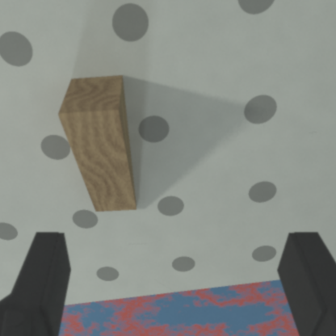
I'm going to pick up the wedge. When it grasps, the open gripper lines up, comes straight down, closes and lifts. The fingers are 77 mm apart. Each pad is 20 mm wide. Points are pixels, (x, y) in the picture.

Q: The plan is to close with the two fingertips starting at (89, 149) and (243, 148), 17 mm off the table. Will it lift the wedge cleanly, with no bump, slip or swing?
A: No.
